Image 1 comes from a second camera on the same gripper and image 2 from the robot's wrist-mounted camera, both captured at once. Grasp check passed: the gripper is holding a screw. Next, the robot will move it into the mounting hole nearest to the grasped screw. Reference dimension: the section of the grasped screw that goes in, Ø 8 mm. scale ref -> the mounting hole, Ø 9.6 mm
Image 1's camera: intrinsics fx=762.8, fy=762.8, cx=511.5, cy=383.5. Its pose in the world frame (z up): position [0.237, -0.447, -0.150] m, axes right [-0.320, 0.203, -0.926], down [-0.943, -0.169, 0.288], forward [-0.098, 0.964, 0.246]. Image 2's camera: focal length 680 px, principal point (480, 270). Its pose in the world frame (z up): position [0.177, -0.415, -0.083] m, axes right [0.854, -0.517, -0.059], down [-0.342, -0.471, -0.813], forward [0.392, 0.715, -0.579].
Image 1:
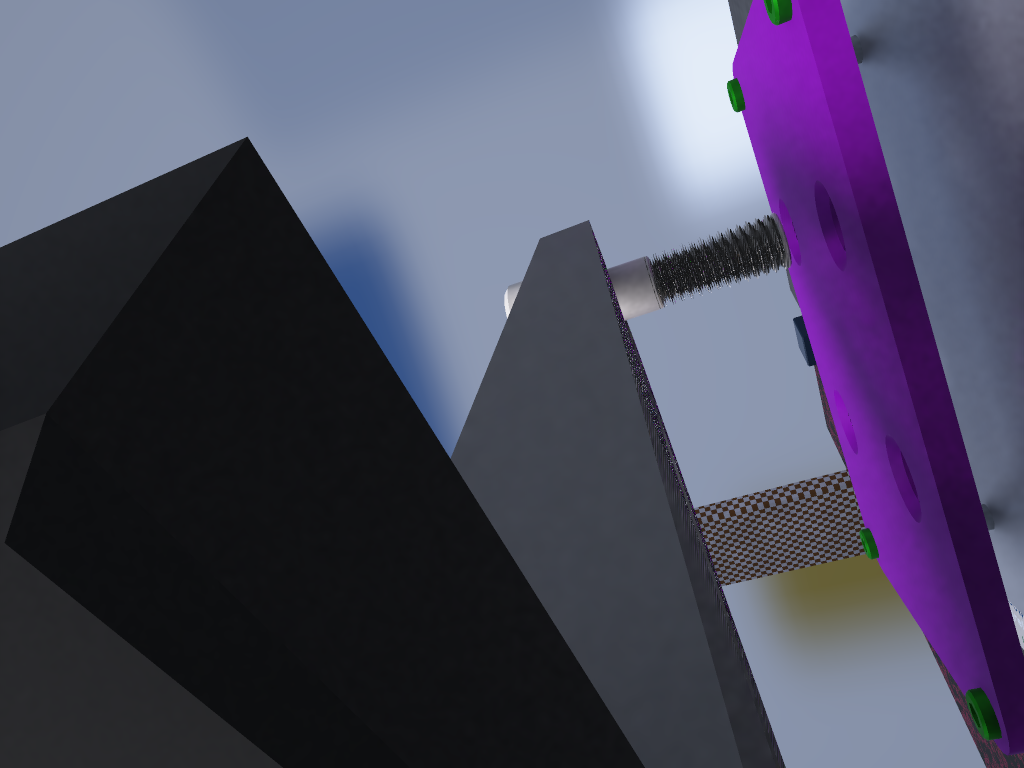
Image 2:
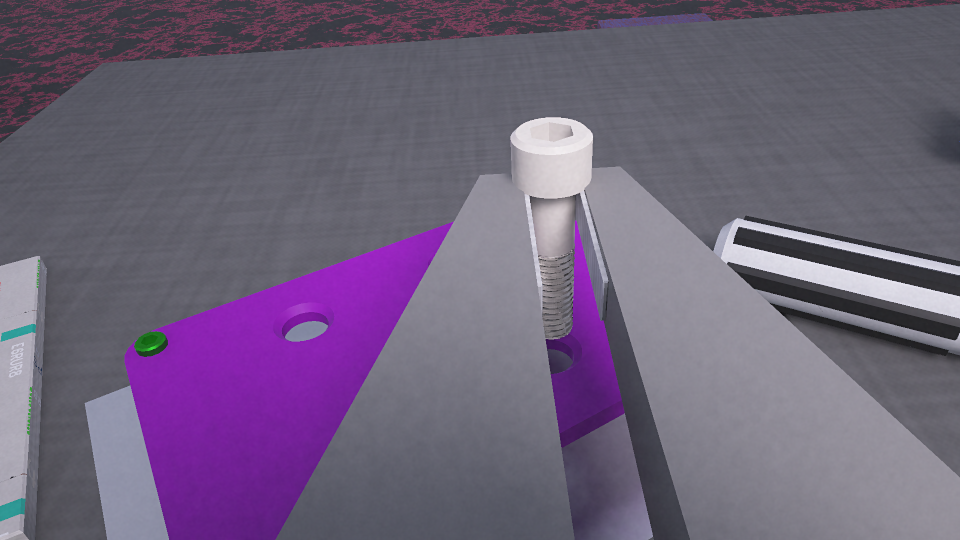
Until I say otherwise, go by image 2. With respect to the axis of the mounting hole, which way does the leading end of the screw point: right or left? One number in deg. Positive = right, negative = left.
0
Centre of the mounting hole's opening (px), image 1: (829, 226)
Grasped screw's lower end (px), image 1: (783, 239)
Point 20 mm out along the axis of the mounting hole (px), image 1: (682, 275)
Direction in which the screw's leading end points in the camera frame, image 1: [0.93, -0.29, -0.25]
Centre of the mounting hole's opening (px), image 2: (548, 350)
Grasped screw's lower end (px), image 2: (551, 326)
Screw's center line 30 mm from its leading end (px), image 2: (551, 180)
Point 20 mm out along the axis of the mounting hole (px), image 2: (548, 263)
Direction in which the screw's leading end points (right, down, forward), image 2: [0.06, 0.81, 0.58]
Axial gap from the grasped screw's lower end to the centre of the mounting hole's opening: 6.1 mm
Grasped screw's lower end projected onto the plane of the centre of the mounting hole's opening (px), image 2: (551, 351)
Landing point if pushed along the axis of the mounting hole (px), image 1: (829, 224)
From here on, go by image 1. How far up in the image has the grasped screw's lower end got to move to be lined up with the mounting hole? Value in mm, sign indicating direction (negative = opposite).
-0.3
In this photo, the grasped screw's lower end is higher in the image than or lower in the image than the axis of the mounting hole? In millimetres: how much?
Higher, 0.3 mm
